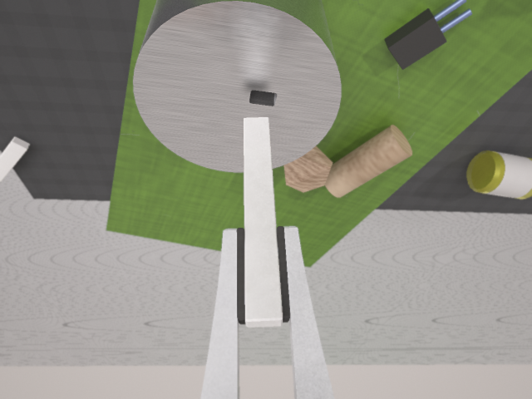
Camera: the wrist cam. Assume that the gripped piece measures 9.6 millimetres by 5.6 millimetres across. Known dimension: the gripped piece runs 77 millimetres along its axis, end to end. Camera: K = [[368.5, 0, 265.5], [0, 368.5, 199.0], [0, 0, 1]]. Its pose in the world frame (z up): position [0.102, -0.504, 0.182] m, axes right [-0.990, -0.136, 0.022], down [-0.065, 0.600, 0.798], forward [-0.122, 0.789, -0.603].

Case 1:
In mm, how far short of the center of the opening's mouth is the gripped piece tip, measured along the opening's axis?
11.3 mm
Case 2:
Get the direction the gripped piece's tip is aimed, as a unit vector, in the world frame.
[0.02, 0.00, -1.00]
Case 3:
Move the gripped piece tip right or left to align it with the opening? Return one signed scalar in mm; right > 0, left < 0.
2.8
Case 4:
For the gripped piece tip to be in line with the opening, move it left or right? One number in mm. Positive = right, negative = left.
2.8
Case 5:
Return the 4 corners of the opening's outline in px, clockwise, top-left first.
[251, 89], [277, 93], [274, 106], [248, 103]
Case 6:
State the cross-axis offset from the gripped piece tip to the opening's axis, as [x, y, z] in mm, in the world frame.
[-2.4, -2.9, 0.0]
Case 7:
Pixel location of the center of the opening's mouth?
[263, 98]
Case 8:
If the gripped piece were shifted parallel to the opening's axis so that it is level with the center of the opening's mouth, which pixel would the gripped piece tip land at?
[256, 103]
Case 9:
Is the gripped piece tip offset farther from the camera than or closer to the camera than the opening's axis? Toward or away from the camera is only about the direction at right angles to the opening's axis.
Farther
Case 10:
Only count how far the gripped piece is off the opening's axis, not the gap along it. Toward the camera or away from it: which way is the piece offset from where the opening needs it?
Away
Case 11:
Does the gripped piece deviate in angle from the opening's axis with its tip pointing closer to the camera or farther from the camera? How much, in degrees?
0°
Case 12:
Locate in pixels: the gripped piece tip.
[256, 122]
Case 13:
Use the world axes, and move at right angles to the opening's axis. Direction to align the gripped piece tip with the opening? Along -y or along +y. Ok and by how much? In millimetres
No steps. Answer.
2.9 mm -y
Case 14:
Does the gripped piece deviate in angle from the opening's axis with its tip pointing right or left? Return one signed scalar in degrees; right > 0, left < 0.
-1
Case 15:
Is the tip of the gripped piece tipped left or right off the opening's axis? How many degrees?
1° left
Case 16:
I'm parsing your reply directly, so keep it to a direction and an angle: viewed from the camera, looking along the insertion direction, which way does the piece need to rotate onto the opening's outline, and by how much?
clockwise 10°
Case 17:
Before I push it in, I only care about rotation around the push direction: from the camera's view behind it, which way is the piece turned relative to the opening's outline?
Counterclockwise
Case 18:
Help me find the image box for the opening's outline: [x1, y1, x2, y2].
[248, 89, 277, 106]
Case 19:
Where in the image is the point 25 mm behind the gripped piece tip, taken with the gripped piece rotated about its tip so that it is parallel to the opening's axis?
[256, 171]
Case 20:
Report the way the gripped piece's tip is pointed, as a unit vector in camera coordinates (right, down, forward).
[-0.04, -0.80, 0.60]
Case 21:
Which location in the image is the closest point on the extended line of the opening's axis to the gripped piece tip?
[263, 117]
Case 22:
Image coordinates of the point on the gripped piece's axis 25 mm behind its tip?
[258, 171]
